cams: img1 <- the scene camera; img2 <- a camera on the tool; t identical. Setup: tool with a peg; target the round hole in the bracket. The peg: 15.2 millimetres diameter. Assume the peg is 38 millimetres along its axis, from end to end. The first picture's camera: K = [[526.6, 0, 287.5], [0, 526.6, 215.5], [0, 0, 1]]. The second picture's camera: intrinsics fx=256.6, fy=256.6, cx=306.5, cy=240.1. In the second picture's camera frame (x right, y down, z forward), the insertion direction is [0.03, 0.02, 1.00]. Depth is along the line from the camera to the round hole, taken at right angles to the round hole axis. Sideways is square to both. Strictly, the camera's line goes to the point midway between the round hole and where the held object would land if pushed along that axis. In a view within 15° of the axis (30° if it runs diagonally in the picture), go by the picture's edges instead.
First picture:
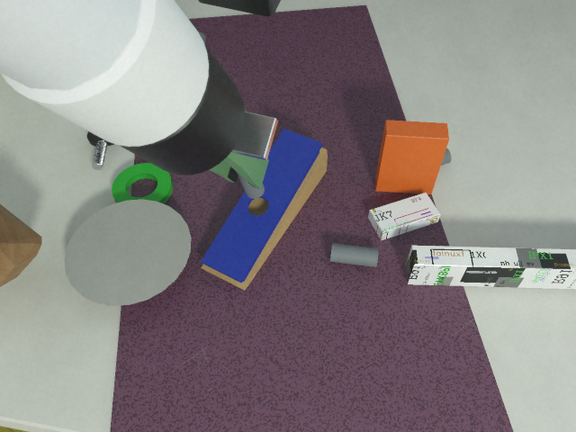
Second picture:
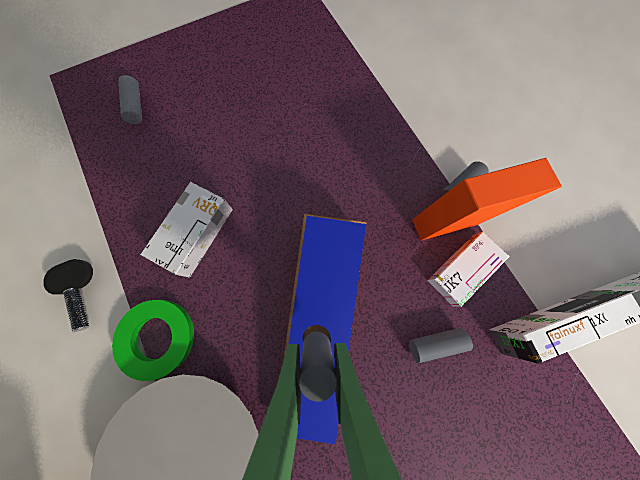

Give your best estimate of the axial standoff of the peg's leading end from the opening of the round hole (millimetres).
21 mm

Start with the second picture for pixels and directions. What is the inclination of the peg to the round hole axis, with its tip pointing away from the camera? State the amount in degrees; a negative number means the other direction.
-1

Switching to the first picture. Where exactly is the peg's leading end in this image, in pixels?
[255, 190]

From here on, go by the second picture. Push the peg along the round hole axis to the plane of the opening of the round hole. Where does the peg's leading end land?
[316, 332]

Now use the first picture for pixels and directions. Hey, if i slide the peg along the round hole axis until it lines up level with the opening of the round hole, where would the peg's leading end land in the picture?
[259, 201]

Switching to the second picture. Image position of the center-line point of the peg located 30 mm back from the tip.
[317, 373]

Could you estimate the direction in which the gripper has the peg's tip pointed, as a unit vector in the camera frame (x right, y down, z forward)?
[0.02, 0.00, 1.00]

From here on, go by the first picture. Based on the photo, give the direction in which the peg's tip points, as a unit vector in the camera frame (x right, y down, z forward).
[0.13, 0.41, 0.90]

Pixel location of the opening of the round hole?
[257, 205]

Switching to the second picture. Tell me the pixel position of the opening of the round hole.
[316, 339]

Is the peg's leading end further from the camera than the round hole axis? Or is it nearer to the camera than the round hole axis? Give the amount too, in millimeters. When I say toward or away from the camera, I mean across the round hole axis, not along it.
Nearer, 4 mm

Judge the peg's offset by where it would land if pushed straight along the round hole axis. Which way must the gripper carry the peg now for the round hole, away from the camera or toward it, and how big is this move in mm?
Away from the camera, 4 mm.

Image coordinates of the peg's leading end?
[316, 345]

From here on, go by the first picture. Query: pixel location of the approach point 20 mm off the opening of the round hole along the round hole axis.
[253, 194]
